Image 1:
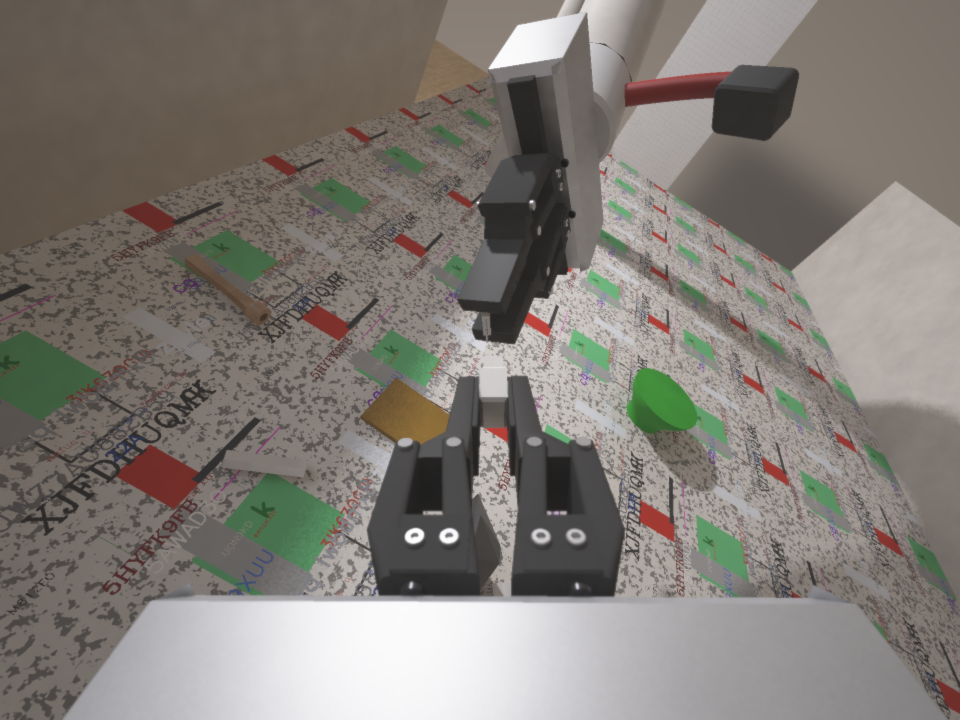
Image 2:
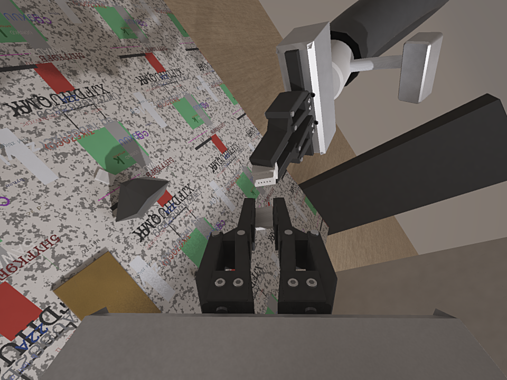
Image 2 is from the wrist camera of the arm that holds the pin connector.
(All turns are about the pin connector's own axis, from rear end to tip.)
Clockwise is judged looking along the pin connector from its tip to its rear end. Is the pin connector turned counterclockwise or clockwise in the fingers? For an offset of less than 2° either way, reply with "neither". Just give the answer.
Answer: Clockwise
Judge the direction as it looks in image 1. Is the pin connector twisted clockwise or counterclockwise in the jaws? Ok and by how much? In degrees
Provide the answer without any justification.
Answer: 12.2° clockwise
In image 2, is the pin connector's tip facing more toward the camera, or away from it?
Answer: Away
